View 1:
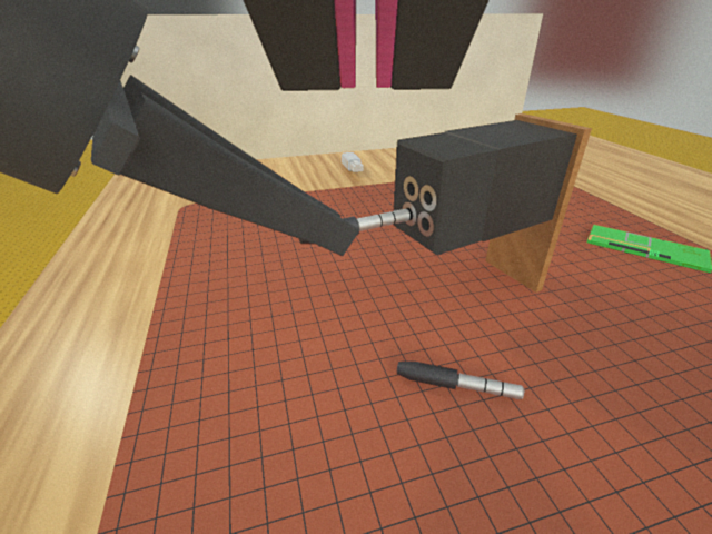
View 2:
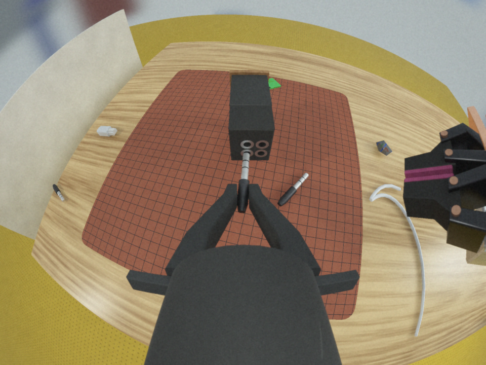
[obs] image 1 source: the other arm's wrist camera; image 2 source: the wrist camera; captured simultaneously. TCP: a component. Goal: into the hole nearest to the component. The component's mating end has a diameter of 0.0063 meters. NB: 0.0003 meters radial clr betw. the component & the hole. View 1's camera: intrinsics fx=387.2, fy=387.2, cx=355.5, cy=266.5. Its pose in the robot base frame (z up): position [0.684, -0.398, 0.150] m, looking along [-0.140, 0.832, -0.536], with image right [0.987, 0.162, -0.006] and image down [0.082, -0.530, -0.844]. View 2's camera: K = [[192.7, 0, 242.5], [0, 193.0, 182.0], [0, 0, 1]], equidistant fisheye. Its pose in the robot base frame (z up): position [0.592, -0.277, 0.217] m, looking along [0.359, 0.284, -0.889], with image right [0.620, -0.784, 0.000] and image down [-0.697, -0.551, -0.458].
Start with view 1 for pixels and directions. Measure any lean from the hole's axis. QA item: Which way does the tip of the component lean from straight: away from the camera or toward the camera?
The tip leans 4° toward the camera.
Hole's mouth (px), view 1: (409, 214)
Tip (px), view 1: (407, 214)
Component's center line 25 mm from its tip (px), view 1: (364, 223)
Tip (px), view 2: (246, 153)
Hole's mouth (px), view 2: (246, 153)
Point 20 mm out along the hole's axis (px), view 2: (247, 171)
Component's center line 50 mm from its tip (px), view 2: (242, 202)
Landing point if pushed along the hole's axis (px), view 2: (246, 153)
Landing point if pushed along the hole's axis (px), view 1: (408, 214)
